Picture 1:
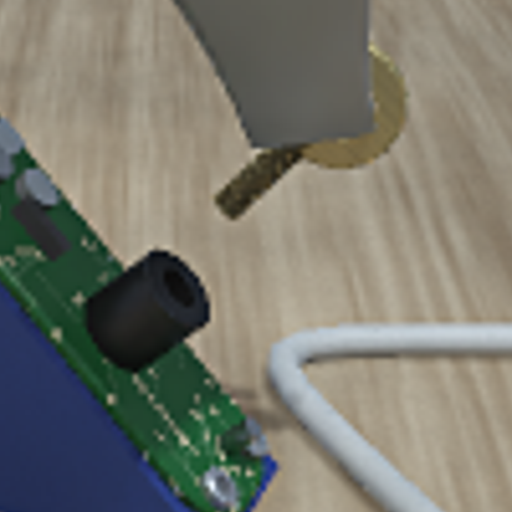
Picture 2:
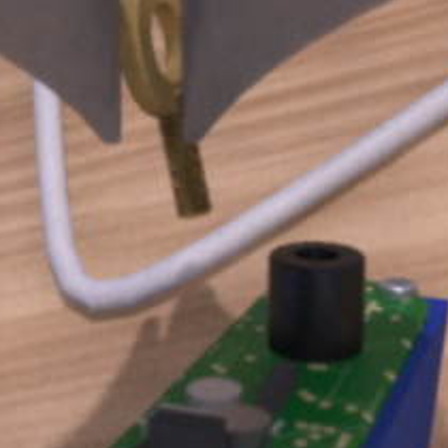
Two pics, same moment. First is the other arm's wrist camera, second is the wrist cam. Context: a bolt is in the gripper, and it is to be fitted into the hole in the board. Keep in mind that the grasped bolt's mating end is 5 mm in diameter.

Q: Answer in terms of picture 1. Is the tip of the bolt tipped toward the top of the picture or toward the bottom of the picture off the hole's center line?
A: Down
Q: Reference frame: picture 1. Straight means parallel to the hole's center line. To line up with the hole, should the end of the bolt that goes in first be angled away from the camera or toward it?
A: away
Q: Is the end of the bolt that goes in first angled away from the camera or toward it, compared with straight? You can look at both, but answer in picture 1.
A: toward
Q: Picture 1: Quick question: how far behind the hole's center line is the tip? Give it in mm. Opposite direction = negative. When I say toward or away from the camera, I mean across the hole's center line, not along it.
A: 15.4
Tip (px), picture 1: x=224, y=208
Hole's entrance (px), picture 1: x=179, y=287
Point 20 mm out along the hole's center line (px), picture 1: x=283, y=211
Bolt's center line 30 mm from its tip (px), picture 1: x=373, y=70
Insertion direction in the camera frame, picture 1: [-0.65, 0.57, 0.50]
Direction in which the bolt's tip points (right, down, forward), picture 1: [-0.66, 0.67, 0.34]
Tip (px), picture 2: x=195, y=213
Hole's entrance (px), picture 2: x=316, y=253
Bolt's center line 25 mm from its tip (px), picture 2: x=156, y=30
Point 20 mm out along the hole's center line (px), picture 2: x=319, y=104
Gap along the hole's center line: 5.1 mm
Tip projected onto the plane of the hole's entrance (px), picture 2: x=195, y=249
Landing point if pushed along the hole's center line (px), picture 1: x=199, y=226
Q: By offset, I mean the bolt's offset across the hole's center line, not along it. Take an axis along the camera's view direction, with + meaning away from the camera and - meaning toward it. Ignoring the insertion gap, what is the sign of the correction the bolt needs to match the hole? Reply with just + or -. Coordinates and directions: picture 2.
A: -
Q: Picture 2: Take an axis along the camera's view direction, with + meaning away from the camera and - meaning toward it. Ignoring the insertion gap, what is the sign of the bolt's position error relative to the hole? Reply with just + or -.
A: +
